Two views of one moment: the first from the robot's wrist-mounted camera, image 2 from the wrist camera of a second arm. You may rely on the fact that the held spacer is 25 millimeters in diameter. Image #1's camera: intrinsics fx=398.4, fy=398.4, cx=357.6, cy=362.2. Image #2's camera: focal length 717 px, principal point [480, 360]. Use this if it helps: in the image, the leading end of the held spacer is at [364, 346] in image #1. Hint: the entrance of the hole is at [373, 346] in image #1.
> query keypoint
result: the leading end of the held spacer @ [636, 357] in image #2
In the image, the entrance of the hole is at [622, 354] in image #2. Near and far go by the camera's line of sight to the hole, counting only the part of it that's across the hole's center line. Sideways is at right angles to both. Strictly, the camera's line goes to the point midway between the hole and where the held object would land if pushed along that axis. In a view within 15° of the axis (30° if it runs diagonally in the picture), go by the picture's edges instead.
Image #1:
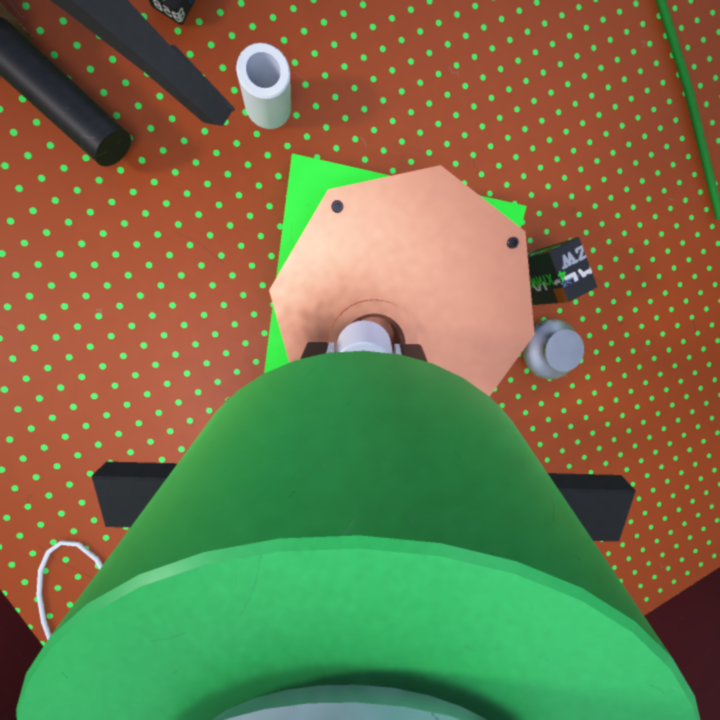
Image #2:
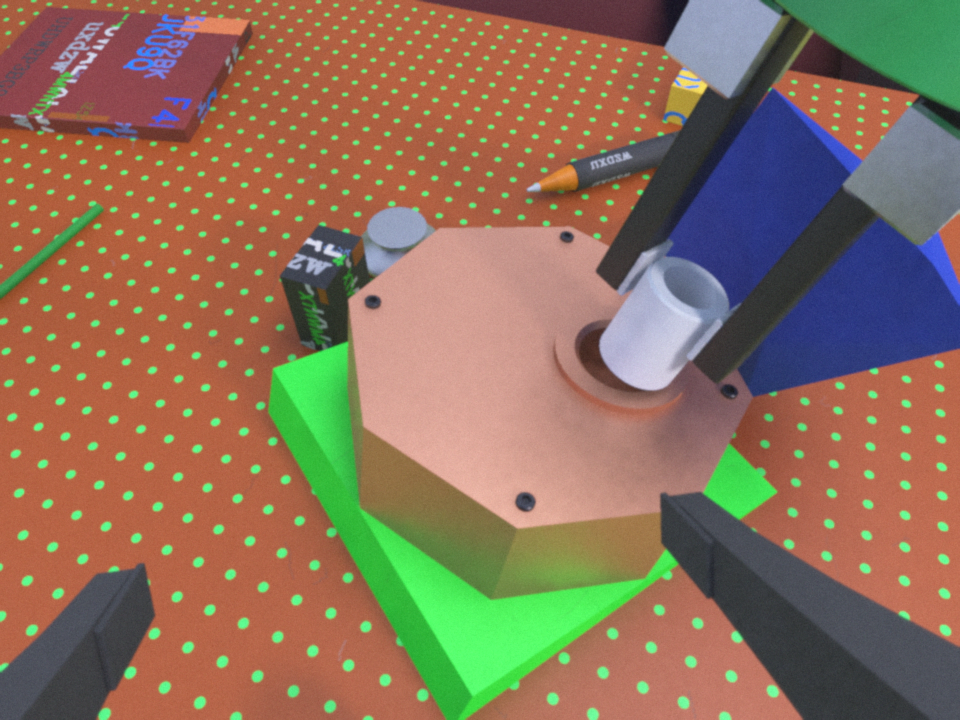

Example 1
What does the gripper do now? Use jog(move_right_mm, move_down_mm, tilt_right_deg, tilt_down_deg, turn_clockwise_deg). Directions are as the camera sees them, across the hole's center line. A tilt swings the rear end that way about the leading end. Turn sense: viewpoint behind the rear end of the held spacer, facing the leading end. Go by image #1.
jog(4.9, 0.6, 8, -6, 0)
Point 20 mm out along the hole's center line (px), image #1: [380, 356]
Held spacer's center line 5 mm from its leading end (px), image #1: [364, 350]
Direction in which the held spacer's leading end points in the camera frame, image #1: [0.02, -0.36, 0.93]
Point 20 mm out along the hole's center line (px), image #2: [642, 308]
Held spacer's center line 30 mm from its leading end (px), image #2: [687, 290]
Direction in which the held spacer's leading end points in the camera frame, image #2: [-0.31, 0.62, 0.72]
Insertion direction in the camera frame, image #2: [-0.14, 0.66, 0.73]
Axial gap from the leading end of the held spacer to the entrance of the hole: 3 mm
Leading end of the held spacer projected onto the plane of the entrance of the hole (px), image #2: [633, 364]
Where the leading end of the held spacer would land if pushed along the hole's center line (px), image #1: [363, 345]
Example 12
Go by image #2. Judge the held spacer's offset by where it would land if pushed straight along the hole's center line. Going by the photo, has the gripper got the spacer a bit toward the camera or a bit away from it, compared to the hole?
A bit toward the camera, 2 mm.
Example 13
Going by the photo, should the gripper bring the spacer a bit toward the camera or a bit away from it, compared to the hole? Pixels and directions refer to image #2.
A bit away from the camera, 2 mm.
